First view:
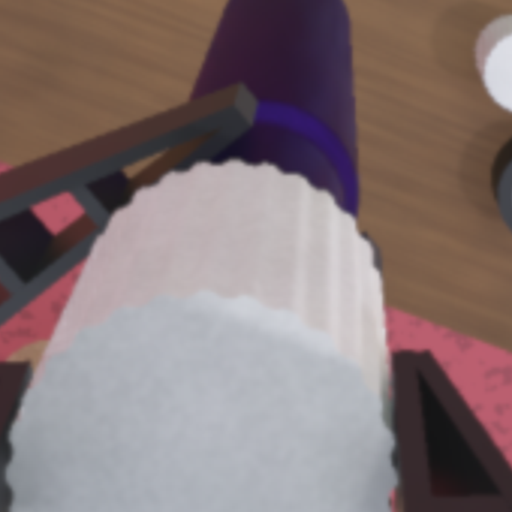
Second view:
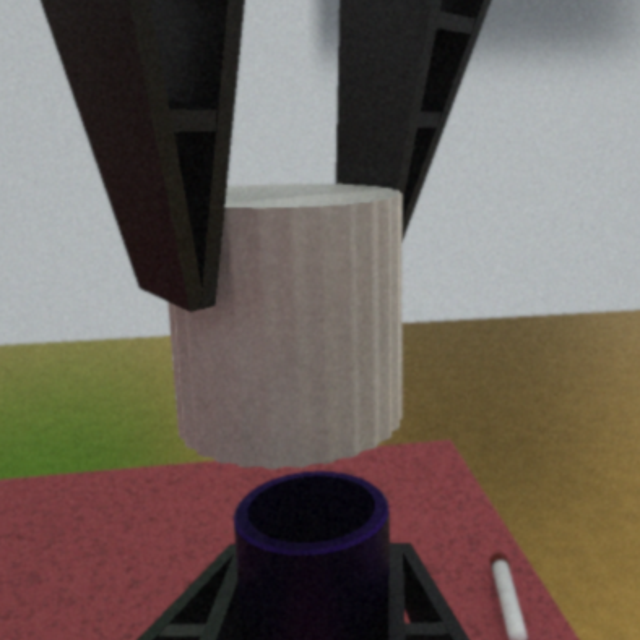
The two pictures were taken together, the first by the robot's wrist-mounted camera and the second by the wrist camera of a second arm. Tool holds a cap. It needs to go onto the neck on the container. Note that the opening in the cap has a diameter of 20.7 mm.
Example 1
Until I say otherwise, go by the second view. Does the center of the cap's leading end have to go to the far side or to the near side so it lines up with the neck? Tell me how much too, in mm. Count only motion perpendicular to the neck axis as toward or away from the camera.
Near side, 1.4 mm
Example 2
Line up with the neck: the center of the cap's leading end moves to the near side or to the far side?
Near side
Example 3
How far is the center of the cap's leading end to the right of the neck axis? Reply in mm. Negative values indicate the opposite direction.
-2.0
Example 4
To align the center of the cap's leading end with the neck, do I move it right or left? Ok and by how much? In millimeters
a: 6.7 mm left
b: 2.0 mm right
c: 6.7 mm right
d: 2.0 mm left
b
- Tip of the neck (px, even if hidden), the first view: [246, 277]
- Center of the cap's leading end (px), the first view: [232, 305]
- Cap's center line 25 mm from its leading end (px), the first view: [205, 461]
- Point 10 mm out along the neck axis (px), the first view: [239, 323]
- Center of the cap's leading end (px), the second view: [292, 416]
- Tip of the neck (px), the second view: [312, 506]
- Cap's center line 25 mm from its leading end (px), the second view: [283, 211]
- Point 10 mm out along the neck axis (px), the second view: [309, 431]
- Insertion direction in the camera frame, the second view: [0.00, 0.97, 0.24]
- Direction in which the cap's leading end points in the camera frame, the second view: [0.00, 0.97, 0.24]
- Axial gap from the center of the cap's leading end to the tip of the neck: 11.5 mm
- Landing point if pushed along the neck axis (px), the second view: [295, 501]
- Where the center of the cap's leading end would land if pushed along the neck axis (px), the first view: [241, 254]
